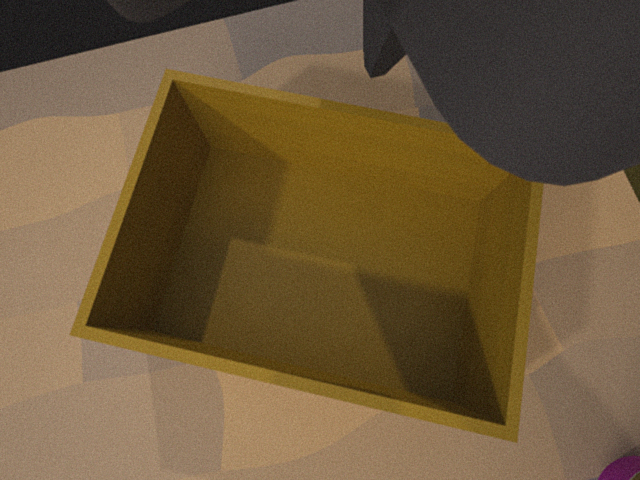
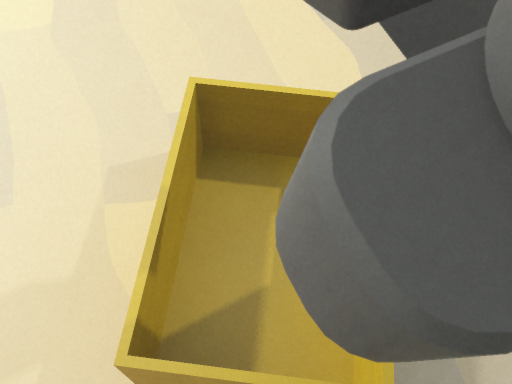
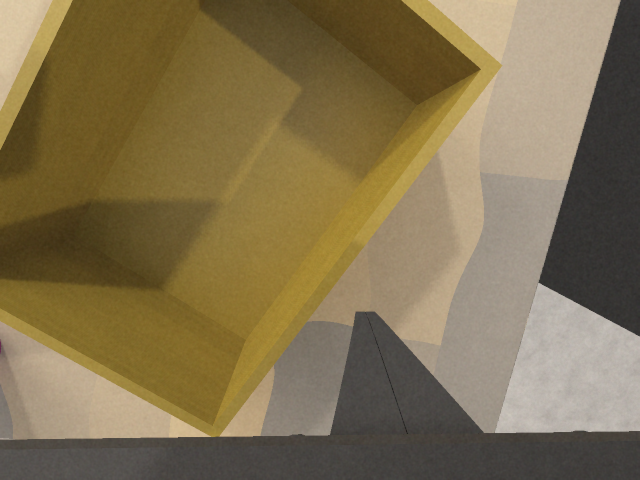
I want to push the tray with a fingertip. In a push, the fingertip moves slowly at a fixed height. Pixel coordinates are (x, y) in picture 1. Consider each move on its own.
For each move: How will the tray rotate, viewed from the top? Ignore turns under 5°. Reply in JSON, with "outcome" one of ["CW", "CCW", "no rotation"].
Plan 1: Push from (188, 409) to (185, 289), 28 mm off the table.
{"outcome": "CW"}
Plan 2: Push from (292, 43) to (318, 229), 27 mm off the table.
{"outcome": "no rotation"}
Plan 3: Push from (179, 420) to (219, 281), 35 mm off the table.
{"outcome": "CW"}
